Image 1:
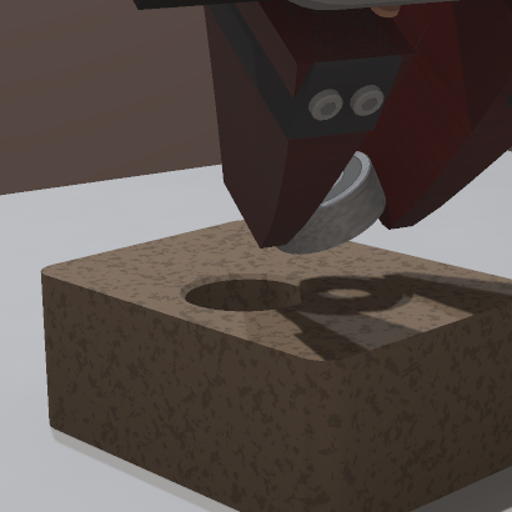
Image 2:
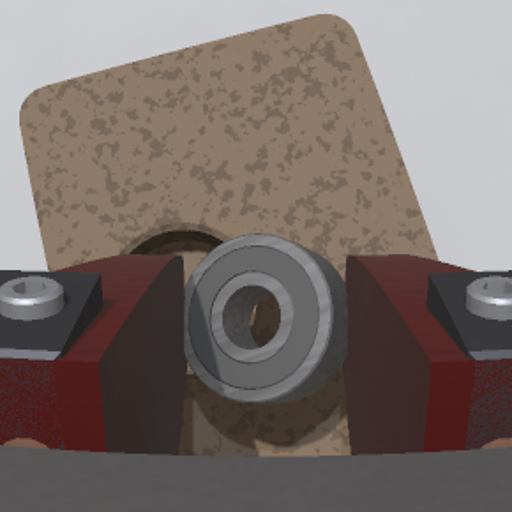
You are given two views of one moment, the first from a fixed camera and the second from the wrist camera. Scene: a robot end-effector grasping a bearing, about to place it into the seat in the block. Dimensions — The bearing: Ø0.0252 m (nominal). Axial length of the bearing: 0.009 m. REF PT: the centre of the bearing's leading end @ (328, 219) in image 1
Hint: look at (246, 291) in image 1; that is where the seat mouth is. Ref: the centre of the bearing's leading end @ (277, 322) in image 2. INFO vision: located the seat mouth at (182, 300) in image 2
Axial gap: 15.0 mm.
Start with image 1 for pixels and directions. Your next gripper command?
Swing the bearing's back end 21.0° right and 14.6° farther from the camera, pivoting on its lower end. Move the bearing 17 mm left and 3 mm closer to the camera. Then push it straight in.

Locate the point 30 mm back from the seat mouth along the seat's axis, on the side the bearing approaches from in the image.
(244, 152)

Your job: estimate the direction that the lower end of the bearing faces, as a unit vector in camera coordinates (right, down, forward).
[0.39, 0.79, 0.46]

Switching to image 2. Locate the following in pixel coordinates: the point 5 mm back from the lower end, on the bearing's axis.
(263, 319)

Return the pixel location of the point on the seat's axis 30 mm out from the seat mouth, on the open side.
(161, 263)

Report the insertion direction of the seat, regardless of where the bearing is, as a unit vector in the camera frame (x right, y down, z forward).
[0.00, 0.37, 0.93]

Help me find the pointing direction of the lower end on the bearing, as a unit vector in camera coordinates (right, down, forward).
[0.43, 0.30, 0.85]

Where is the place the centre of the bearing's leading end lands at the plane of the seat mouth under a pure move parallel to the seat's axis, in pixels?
(276, 335)

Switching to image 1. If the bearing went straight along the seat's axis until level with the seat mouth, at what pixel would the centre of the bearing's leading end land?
(328, 287)
